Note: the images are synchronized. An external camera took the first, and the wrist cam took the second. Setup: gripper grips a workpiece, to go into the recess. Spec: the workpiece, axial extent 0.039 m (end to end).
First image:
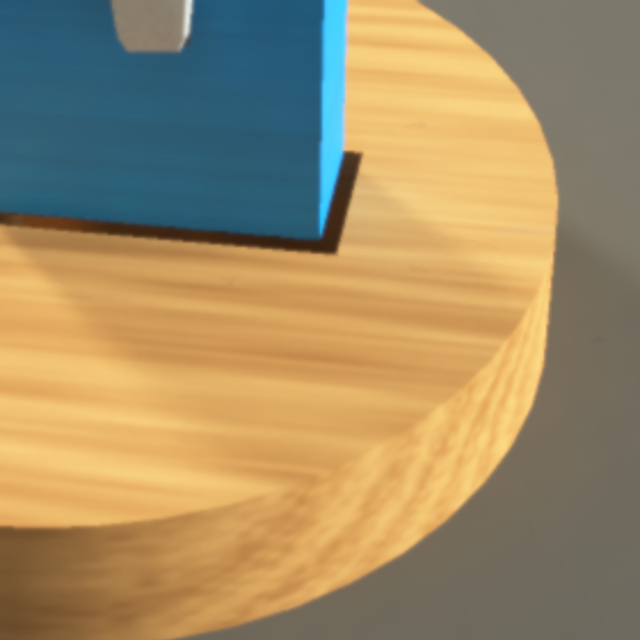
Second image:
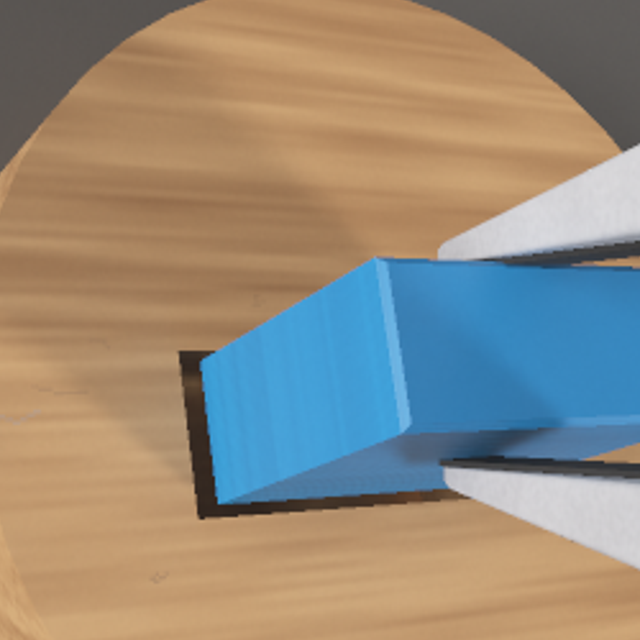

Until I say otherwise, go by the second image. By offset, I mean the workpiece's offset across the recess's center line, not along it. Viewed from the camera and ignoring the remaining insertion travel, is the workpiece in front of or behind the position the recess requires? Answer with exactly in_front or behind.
behind
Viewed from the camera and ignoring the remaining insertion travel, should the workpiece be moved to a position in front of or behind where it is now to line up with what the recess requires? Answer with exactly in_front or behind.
in_front
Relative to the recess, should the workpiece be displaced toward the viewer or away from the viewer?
Toward the viewer
